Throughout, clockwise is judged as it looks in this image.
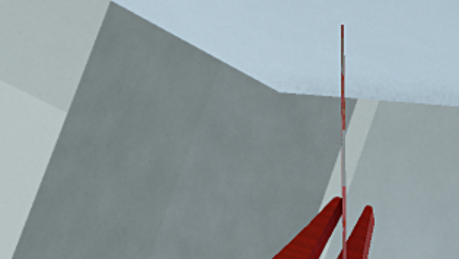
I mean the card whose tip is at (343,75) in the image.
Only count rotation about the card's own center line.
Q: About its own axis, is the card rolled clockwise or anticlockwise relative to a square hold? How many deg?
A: 25° anticlockwise
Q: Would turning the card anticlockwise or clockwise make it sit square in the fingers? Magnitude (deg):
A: 25° clockwise
